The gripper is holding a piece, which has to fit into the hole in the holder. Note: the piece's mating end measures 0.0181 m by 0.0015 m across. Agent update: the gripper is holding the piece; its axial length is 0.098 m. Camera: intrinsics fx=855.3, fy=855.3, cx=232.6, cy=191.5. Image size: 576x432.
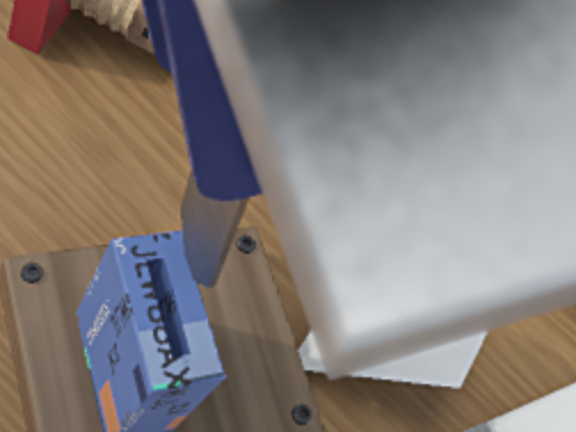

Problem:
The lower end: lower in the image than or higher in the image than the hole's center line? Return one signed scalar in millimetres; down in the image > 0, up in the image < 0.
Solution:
-8.7
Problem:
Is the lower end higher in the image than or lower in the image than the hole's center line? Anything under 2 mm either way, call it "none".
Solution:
Higher
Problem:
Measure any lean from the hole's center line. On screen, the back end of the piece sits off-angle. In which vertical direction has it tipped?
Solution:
Up
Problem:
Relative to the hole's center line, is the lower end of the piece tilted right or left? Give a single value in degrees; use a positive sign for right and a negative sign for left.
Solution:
8
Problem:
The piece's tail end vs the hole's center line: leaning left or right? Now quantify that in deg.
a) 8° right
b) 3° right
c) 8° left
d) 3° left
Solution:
c
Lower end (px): [190, 266]
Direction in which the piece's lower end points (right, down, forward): [-0.20, 0.56, 0.80]
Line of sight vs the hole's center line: 28°
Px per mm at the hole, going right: 5.0
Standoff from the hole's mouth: 0.8 mm
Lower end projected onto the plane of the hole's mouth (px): [189, 268]
